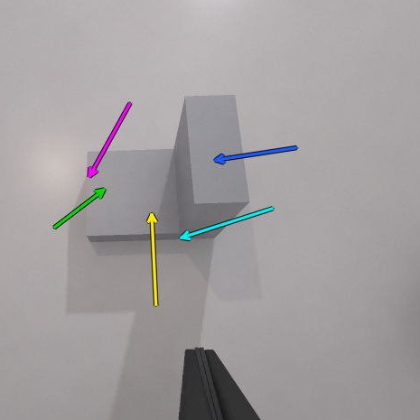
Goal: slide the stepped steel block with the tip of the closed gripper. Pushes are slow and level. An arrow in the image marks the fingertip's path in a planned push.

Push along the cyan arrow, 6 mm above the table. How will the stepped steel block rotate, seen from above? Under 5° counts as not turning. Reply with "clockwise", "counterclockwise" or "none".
clockwise

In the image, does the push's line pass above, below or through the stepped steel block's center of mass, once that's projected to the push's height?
Below it

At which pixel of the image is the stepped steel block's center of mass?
(174, 184)

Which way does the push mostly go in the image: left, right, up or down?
left
